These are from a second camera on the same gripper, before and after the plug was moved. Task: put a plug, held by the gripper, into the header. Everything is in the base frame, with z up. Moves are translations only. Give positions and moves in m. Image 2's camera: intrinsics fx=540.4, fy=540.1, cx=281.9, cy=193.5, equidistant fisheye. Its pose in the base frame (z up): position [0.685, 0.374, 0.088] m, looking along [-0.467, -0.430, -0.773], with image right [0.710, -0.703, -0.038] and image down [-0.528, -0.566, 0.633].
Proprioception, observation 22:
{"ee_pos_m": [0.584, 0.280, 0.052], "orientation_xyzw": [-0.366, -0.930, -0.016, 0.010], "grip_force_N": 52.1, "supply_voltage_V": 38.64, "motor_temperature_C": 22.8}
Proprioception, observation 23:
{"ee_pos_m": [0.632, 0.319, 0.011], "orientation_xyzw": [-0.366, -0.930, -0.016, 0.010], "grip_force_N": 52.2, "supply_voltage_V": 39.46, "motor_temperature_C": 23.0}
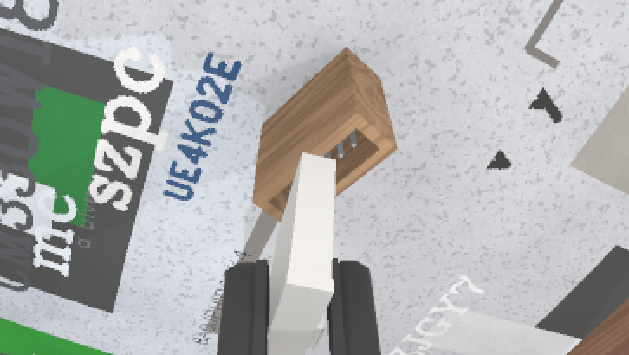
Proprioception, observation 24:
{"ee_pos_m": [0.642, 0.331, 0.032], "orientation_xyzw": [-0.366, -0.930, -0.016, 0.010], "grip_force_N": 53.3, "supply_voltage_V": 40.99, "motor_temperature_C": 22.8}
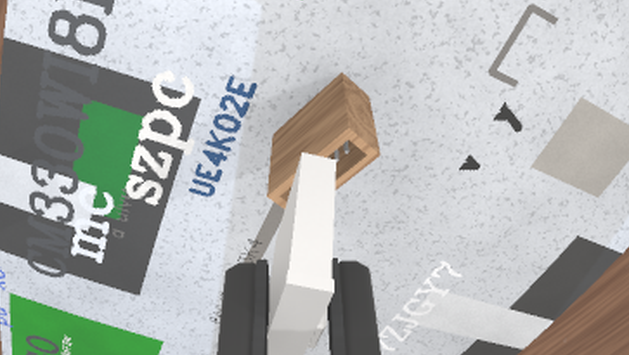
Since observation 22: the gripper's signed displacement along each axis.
[0.058, 0.051, -0.020]
